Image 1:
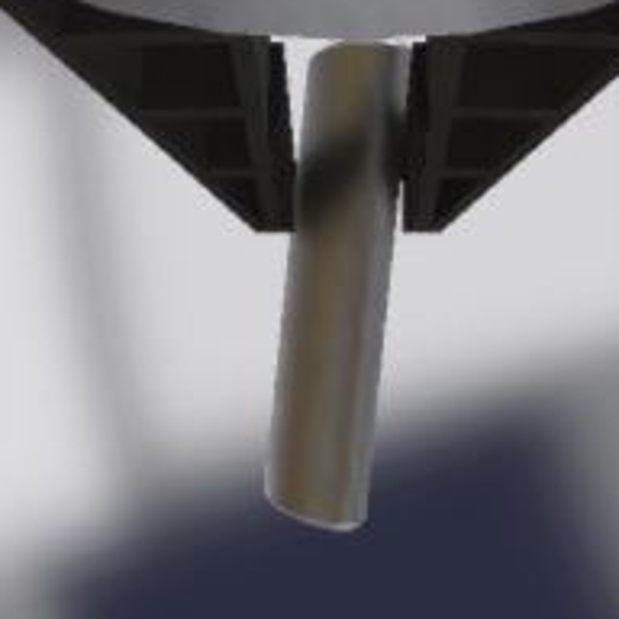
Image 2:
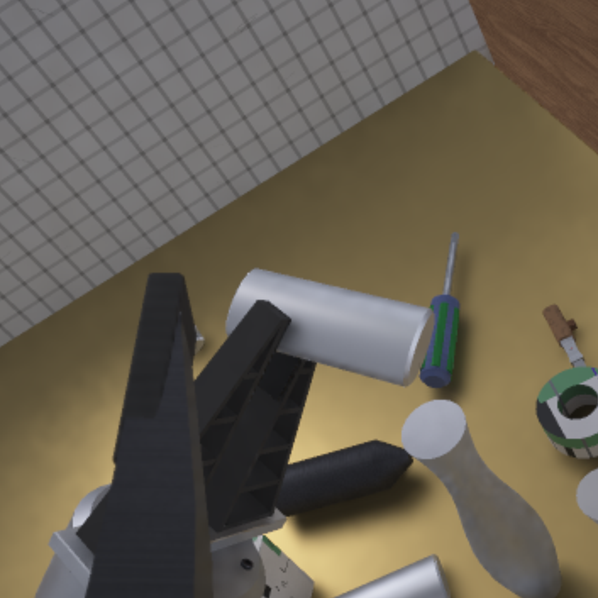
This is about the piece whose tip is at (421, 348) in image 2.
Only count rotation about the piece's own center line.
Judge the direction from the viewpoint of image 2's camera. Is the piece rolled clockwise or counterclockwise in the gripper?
Clockwise
